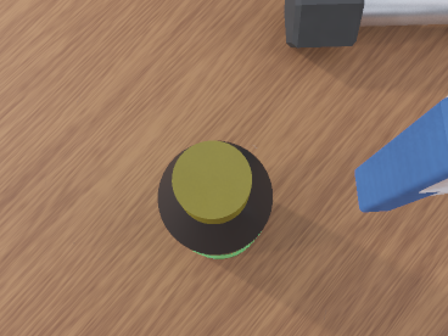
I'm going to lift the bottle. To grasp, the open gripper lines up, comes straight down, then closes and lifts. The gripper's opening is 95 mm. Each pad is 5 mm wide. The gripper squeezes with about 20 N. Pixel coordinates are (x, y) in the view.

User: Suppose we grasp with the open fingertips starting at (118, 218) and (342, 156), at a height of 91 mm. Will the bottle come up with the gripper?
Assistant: Yes
